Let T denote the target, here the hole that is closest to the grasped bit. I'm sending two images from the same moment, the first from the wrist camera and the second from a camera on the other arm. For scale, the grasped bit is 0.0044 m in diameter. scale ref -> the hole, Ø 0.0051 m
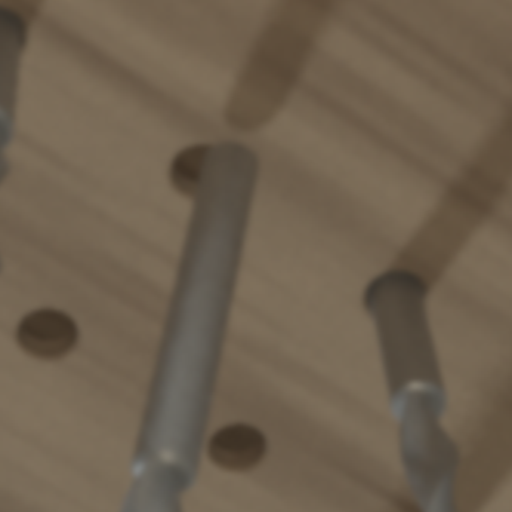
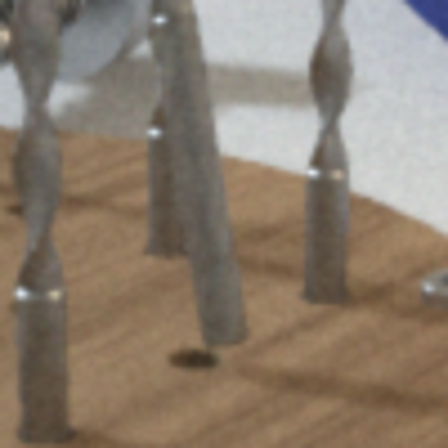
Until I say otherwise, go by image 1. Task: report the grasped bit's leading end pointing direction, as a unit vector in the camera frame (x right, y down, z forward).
[0.18, -0.58, 0.79]

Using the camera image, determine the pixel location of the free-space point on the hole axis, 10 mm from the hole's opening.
(208, 246)

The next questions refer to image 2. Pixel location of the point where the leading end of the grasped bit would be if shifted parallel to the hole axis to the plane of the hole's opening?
(226, 367)

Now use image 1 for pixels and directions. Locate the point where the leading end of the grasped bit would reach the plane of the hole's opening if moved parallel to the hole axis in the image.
(230, 141)

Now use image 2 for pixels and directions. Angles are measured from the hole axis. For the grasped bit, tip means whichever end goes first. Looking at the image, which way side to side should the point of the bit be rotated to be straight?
Left

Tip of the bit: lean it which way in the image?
Left

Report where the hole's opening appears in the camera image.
(195, 358)

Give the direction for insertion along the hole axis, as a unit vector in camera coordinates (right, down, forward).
[-0.03, 0.92, 0.38]

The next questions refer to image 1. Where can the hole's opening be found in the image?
(202, 172)

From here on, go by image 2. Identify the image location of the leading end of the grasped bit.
(226, 343)

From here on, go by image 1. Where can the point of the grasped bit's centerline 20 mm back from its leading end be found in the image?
(190, 351)

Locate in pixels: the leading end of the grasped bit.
(232, 158)

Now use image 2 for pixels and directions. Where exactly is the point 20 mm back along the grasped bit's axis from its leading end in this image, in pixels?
(191, 131)

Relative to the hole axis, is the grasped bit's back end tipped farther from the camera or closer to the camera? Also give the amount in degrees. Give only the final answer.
12° farther

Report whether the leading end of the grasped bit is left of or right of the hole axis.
right

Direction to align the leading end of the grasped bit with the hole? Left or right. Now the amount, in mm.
2.9 mm left

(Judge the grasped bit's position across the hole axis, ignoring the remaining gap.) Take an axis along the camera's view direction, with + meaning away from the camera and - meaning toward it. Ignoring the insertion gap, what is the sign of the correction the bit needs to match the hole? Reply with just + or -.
+

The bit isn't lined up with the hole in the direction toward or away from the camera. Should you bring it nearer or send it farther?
Farther

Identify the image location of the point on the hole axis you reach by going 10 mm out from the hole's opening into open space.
(195, 259)
